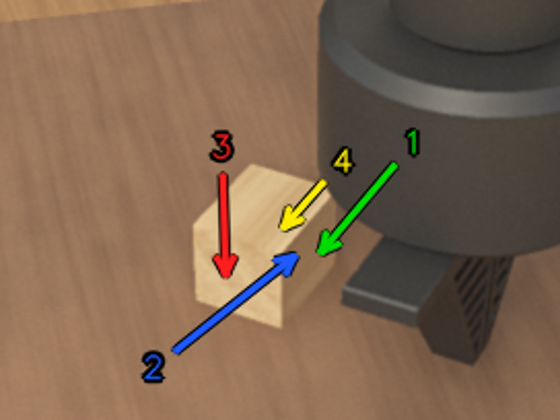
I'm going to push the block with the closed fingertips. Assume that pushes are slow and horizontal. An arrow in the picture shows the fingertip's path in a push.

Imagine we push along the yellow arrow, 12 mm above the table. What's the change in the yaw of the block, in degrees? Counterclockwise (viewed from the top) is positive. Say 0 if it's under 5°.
0
